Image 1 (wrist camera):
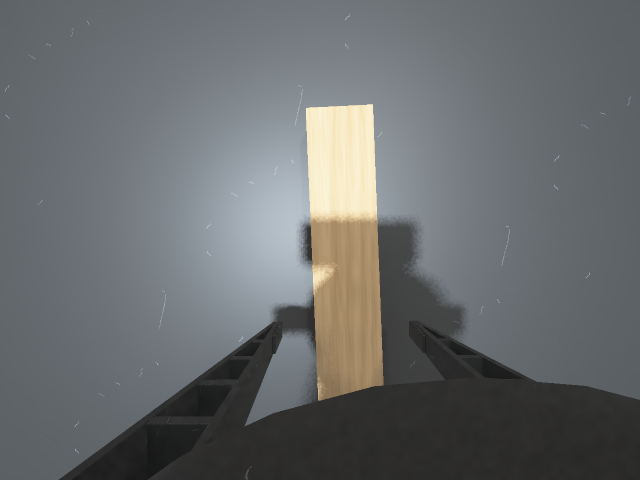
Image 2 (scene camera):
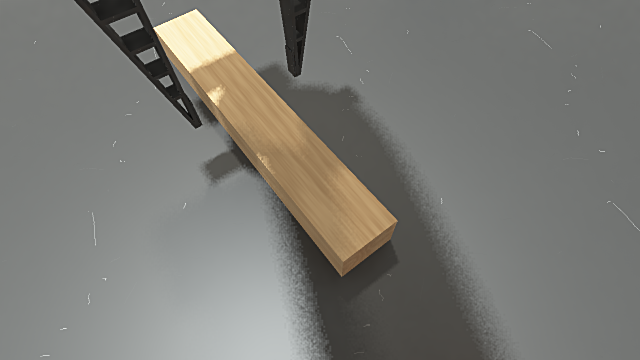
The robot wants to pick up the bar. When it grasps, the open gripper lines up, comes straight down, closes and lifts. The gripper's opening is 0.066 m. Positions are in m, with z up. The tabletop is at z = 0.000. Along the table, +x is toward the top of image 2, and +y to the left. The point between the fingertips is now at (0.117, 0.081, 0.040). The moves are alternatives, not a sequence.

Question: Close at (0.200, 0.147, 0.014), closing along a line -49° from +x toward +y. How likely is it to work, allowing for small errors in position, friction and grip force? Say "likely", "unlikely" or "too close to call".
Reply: likely

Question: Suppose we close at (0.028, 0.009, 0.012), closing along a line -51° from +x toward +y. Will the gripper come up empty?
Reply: No

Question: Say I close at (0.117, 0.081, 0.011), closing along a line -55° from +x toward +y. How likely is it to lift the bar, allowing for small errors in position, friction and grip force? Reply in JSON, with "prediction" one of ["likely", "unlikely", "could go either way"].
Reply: {"prediction": "likely"}

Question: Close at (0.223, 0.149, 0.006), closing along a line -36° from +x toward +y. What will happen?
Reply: It slips out as the fingers close.

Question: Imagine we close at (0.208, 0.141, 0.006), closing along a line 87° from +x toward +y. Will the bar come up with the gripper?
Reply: No.

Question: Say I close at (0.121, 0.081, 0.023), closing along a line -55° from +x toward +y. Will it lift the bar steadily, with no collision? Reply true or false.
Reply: true

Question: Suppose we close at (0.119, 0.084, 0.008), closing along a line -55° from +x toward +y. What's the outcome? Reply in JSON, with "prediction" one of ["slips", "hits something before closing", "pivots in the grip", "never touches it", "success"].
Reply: {"prediction": "success"}

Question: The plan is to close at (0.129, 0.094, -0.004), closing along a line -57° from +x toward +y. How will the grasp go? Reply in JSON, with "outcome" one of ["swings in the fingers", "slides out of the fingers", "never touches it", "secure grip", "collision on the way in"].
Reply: {"outcome": "collision on the way in"}

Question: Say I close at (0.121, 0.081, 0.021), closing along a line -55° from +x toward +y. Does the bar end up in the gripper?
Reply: Yes.

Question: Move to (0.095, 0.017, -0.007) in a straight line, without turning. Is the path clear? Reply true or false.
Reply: false
